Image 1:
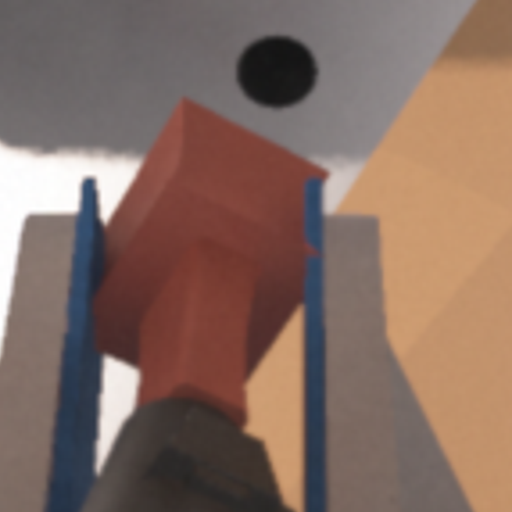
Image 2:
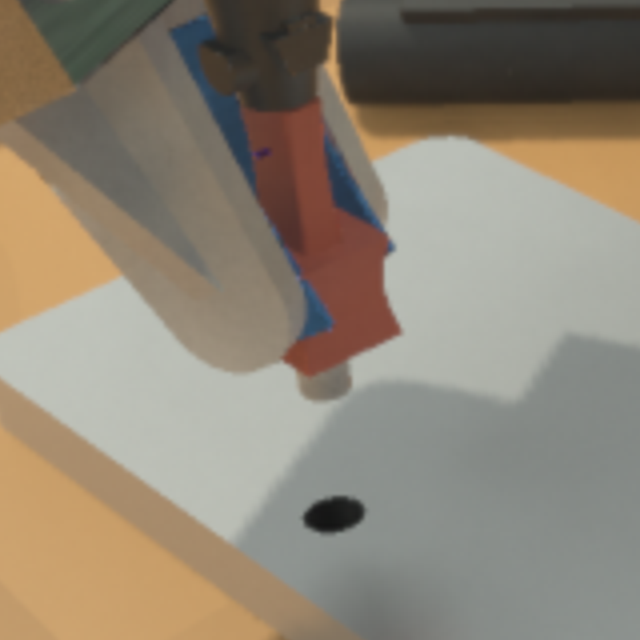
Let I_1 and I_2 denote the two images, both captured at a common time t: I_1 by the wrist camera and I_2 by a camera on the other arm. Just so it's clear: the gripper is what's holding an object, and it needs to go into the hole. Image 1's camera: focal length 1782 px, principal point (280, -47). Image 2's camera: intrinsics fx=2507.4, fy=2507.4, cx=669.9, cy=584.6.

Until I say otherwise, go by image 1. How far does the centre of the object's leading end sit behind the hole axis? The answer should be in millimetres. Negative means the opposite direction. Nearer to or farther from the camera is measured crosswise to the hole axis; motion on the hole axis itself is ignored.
+1.0

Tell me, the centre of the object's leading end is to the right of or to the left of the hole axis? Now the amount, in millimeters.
Left, 4.0 mm

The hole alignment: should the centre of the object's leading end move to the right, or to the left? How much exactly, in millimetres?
Right, 4.0 mm

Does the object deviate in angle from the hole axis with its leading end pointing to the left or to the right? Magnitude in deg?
Right, 1°

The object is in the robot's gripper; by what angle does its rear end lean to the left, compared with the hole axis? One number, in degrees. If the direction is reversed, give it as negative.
+1

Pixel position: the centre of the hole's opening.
(276, 72)

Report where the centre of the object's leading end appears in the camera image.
(215, 161)

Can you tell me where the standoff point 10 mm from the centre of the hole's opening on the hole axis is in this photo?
(276, 140)

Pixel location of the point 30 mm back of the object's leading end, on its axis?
(179, 457)

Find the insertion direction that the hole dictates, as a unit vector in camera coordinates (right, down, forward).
[0.00, -0.39, 0.92]

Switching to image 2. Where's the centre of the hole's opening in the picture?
(334, 514)

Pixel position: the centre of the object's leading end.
(325, 388)

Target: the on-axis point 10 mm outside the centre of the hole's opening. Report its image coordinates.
(318, 426)

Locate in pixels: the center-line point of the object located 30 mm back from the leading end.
(277, 89)

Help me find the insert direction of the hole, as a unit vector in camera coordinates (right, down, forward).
[0.06, 0.79, 0.61]

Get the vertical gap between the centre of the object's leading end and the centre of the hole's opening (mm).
11.5 mm

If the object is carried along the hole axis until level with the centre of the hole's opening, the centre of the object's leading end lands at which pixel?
(343, 489)

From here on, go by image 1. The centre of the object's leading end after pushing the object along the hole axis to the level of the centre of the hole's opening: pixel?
(221, 81)

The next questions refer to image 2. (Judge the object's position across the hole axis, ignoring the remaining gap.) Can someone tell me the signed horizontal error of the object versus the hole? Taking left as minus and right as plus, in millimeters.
+1.3 mm

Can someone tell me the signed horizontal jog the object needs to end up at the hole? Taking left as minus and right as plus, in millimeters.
-1.3 mm
